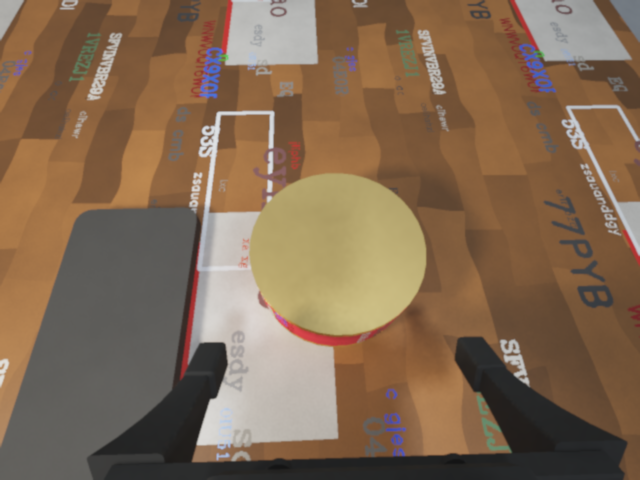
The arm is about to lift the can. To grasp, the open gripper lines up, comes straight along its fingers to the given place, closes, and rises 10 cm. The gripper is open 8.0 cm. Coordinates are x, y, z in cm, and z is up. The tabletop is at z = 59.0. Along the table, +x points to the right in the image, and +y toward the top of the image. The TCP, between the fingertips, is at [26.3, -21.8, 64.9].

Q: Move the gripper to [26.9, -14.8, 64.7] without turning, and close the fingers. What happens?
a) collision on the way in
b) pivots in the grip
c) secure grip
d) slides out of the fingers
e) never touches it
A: e

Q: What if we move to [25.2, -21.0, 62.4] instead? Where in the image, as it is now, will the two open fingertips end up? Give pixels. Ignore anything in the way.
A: [216, 341] and [404, 337]

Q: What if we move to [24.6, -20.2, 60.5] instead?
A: [215, 331] and [379, 328]

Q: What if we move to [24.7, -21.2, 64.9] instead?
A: [182, 337] and [406, 332]

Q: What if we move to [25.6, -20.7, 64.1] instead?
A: [216, 325] and [423, 321]
